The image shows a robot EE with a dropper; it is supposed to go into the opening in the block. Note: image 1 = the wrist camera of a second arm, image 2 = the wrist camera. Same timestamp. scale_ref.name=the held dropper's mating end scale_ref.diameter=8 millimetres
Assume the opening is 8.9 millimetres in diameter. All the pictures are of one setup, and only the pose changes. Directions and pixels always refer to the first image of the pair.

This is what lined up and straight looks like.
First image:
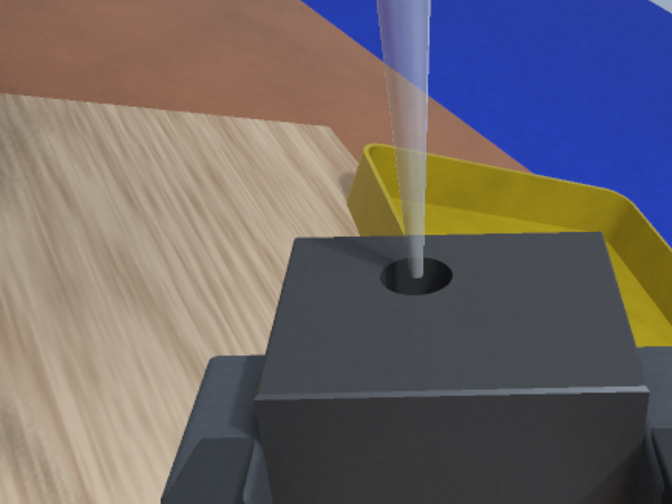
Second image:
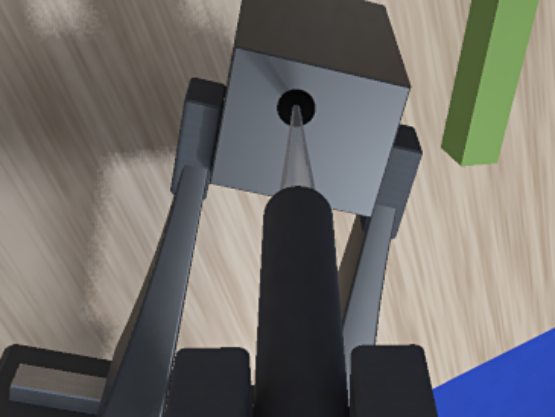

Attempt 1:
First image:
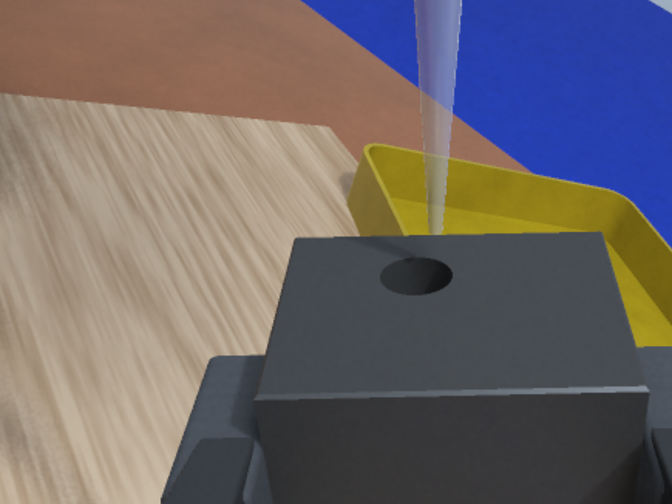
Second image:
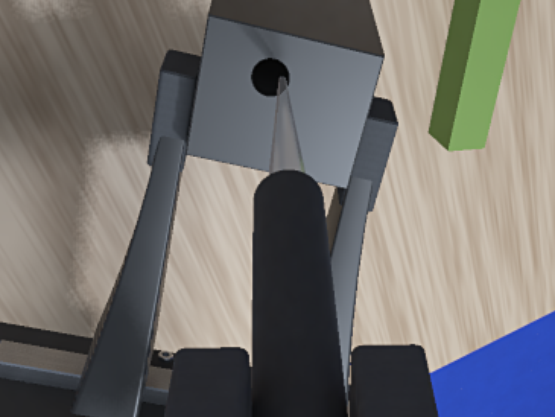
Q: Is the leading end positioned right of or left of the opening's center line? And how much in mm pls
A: 2.5 mm right
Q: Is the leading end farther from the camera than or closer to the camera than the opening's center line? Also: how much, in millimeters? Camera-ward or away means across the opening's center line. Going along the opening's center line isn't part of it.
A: 1.6 mm farther
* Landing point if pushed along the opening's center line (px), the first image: (436, 268)
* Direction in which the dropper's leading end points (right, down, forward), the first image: [-0.03, 0.77, 0.64]

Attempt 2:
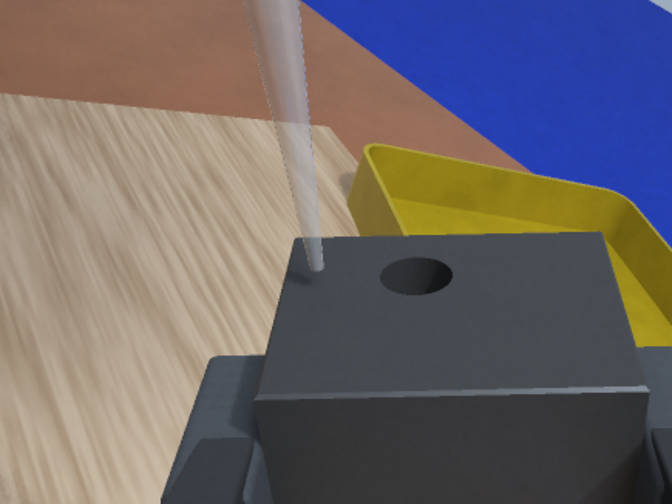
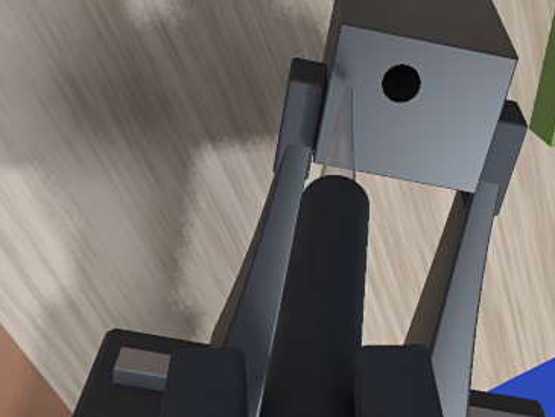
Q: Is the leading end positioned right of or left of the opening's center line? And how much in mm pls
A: 11.8 mm left
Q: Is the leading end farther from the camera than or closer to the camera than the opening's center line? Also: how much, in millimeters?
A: 1.3 mm closer
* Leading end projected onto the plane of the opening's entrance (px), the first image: (319, 288)
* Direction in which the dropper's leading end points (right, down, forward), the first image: [0.05, 0.77, 0.64]
